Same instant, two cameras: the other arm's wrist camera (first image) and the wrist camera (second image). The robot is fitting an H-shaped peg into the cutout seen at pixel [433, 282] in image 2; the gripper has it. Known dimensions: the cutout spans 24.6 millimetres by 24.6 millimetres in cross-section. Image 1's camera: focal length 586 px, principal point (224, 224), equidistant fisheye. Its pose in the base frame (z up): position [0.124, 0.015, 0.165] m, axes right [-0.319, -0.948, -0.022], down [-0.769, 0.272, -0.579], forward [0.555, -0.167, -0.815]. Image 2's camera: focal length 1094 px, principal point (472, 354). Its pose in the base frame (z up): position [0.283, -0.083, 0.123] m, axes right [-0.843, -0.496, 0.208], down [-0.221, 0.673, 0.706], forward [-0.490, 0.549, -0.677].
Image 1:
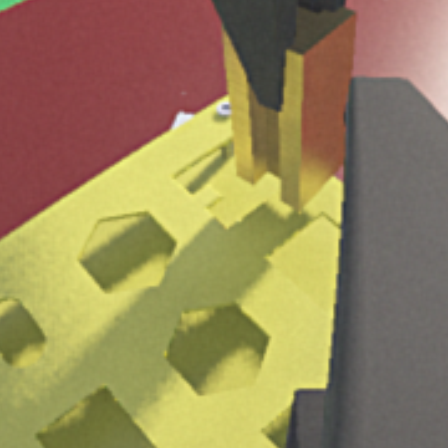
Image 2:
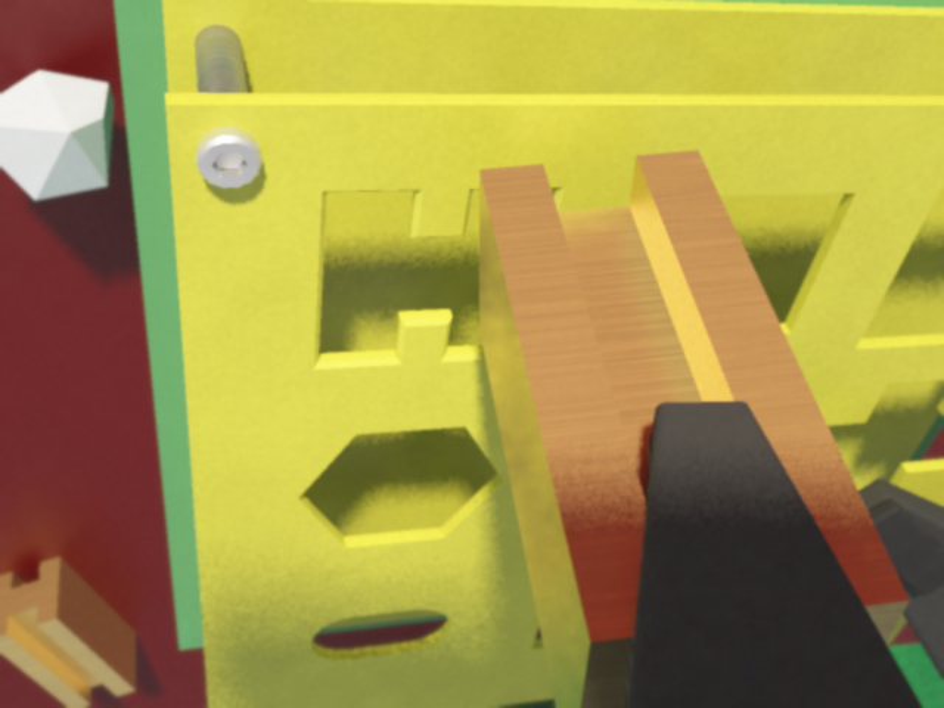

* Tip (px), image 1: (290, 170)
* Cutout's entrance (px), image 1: (230, 178)
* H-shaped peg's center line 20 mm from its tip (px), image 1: (290, 117)
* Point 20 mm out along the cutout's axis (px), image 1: (229, 130)
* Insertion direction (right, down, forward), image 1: [0.02, 0.58, 0.82]
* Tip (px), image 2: (582, 244)
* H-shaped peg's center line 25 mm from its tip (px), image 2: (640, 428)
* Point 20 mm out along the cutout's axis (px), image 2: (469, 415)
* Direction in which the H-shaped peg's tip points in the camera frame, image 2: [-0.14, -0.72, 0.68]
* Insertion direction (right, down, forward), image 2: [-0.21, -0.71, 0.68]
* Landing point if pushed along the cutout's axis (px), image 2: (564, 203)
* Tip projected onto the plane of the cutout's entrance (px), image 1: (289, 185)
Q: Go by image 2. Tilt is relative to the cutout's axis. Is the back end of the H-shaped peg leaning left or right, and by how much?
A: Left, 4°
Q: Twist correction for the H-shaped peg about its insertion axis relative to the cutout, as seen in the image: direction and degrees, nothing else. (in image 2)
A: clockwise 8°
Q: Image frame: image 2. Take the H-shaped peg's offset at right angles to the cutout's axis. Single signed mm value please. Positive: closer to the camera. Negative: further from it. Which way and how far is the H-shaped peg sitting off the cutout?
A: 4.5
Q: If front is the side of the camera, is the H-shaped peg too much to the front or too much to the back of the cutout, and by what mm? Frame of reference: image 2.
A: Too much to the front, 4.5 mm.
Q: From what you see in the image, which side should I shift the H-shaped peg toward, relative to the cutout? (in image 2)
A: The left
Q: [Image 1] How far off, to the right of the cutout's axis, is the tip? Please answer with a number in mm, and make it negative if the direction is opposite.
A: 17.0
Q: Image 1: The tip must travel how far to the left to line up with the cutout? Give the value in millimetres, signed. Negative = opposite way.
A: 17.0
